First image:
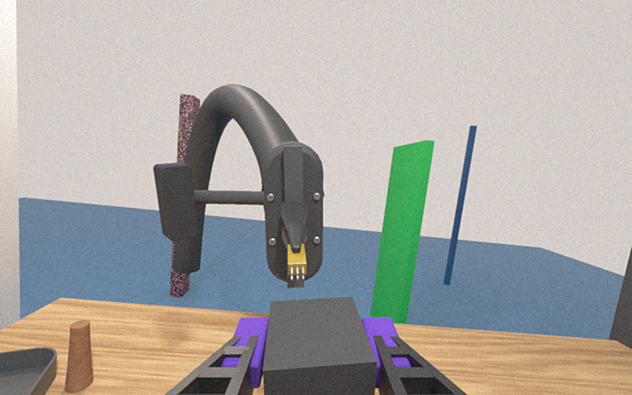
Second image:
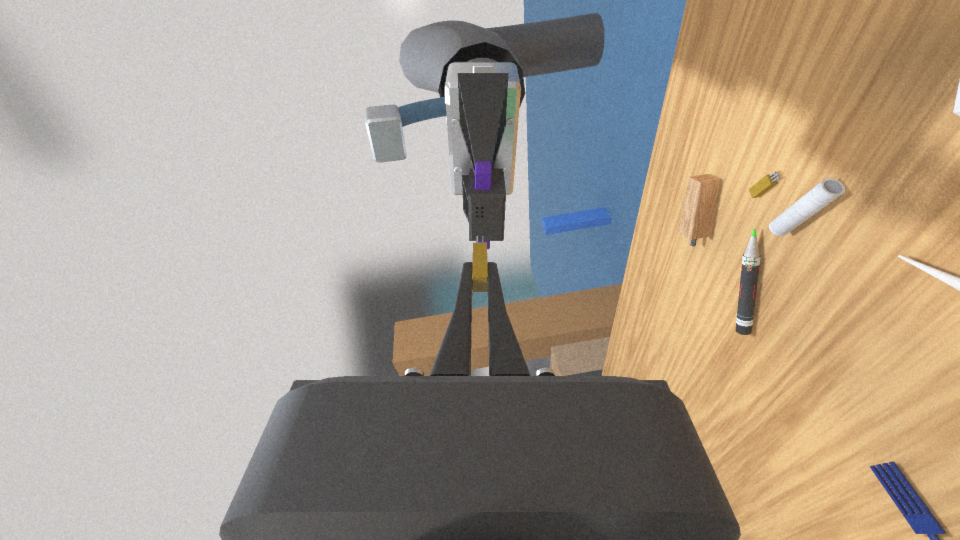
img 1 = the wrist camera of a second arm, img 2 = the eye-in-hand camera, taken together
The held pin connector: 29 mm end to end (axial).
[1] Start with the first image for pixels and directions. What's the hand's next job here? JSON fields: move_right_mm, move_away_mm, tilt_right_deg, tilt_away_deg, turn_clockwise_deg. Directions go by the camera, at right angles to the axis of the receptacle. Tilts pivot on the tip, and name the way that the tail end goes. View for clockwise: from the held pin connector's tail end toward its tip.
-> {"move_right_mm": -0.2, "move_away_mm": -0.1, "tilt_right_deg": 0, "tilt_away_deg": 0, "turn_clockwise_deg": 0}
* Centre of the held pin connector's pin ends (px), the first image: (297, 276)
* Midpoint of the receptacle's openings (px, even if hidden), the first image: (298, 311)
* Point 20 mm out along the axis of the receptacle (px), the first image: (297, 281)
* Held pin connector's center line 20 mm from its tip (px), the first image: (296, 256)
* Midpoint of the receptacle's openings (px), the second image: (479, 212)
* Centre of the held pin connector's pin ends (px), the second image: (479, 241)
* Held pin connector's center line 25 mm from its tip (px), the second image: (479, 277)
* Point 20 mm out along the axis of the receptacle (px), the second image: (479, 235)
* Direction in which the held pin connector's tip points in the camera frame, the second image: [0.00, -0.65, 0.76]
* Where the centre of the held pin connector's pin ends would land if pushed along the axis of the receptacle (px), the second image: (480, 212)
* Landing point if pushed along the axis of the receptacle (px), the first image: (299, 311)
